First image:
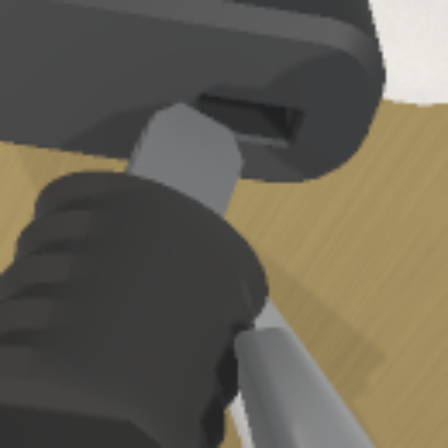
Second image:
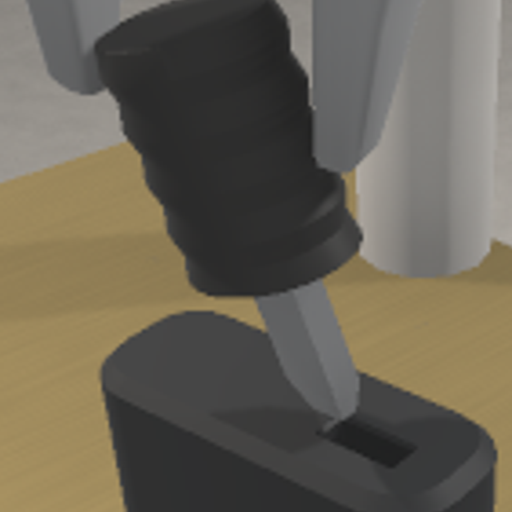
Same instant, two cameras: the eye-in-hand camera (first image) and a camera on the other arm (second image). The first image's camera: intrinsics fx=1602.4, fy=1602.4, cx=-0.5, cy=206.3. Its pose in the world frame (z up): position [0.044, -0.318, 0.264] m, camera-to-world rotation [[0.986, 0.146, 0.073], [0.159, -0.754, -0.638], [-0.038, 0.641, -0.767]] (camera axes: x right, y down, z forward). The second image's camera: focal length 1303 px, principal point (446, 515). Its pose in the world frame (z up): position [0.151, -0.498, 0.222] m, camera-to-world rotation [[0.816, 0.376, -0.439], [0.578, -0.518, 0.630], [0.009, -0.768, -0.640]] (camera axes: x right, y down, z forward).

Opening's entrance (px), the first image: (245, 120)
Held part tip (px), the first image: (201, 122)
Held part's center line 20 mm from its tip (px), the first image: (146, 261)
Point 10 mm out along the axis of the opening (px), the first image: (254, 185)
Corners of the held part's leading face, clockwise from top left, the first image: (181, 101), (231, 130), (221, 143), (171, 115)
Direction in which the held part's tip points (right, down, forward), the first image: [0.33, -0.65, 0.68]
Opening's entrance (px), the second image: (366, 440)
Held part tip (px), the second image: (334, 409)
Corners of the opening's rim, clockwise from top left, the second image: (319, 432), (342, 415), (413, 447), (391, 465)
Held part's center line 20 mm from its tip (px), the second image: (269, 245)
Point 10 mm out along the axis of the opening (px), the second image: (363, 362)
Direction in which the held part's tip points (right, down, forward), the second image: [0.28, 0.78, 0.56]
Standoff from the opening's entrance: 1.9 mm
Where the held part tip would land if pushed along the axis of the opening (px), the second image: (335, 424)
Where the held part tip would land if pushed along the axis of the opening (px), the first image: (200, 111)
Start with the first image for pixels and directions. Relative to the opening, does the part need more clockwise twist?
No.
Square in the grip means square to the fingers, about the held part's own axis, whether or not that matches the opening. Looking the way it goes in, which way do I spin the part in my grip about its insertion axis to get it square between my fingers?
Counterclockwise
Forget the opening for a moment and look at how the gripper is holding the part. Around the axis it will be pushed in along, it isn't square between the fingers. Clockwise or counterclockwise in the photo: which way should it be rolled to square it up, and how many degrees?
counterclockwise, 28 degrees
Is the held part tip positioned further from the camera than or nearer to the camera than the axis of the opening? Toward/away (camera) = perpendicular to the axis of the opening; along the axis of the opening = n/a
Nearer
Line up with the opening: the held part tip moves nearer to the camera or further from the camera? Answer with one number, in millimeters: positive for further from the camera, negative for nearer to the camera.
1.9
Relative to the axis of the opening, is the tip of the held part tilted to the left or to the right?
Right
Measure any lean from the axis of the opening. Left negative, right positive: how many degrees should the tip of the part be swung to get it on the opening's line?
-17°
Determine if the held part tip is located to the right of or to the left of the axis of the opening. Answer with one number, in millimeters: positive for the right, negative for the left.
-4.2
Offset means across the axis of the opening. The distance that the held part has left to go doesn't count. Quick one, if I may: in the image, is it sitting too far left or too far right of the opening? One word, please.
left
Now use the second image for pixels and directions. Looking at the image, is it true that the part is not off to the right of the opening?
Yes
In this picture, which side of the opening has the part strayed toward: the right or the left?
It has strayed toward the left.
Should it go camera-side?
Yes.
